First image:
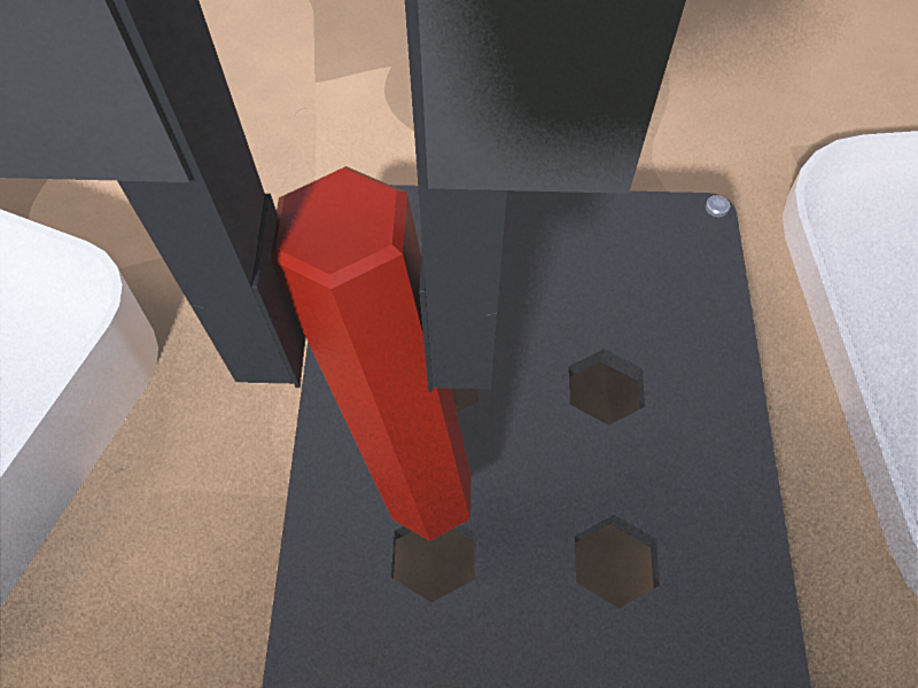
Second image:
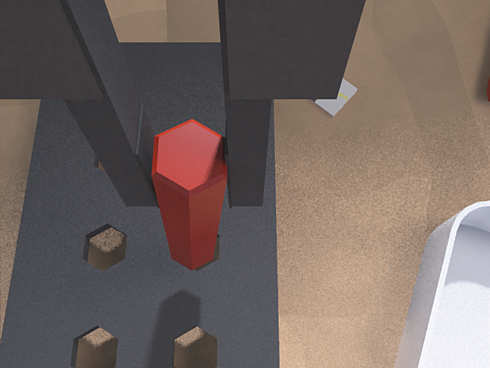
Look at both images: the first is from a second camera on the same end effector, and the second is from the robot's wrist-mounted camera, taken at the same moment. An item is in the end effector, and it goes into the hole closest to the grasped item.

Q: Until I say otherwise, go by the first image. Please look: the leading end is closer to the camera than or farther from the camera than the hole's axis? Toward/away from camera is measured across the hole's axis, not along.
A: Farther

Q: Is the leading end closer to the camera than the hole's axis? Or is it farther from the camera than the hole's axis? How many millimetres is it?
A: 5 mm farther

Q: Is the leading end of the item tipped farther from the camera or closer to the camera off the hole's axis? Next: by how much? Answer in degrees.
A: 1 degree closer

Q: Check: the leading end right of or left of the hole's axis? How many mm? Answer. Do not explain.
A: 1 mm right

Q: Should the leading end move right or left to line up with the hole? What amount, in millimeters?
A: 1 mm left

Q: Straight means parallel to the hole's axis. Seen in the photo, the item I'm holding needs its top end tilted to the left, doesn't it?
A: No

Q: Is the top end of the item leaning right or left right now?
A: Left
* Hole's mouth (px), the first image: (433, 554)
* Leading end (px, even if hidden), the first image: (432, 499)
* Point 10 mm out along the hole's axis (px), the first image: (432, 541)
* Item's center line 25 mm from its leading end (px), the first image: (416, 452)
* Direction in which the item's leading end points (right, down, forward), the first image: [0.09, 0.50, 0.86]
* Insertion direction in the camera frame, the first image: [0.00, 0.50, 0.87]
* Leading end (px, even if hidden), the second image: (192, 247)
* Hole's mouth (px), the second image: (198, 246)
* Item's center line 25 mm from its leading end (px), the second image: (192, 233)
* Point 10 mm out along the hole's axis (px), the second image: (196, 241)
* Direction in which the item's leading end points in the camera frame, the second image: [-0.10, 0.34, 0.94]
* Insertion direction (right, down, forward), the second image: [0.00, 0.34, 0.94]
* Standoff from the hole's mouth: 22 mm
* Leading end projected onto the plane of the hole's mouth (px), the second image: (197, 258)
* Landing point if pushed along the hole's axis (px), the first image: (434, 532)
